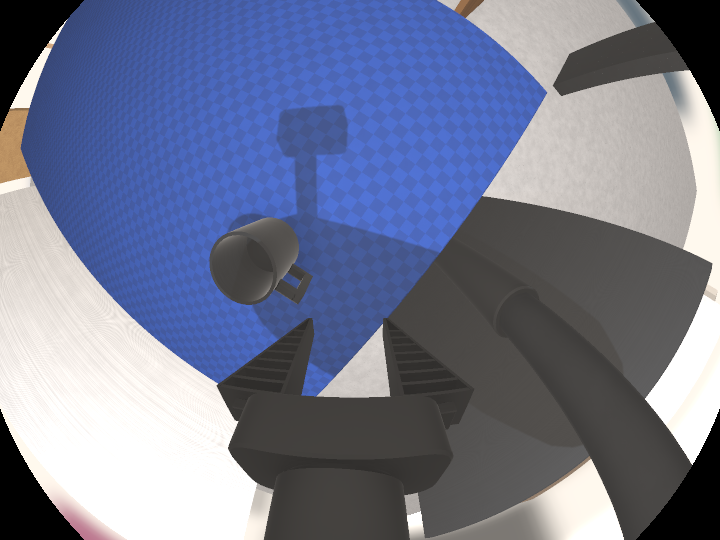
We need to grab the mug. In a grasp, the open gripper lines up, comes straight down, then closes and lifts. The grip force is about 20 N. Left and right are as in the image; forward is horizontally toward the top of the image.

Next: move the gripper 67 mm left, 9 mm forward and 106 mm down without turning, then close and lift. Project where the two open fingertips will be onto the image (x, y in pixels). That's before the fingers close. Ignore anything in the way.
[270, 265] and [310, 264]

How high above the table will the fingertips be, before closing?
37 mm

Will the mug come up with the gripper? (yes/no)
yes

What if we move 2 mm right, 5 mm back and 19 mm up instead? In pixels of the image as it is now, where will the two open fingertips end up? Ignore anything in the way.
[313, 349] and [389, 349]

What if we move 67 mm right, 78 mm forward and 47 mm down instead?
[406, 202] and [462, 206]
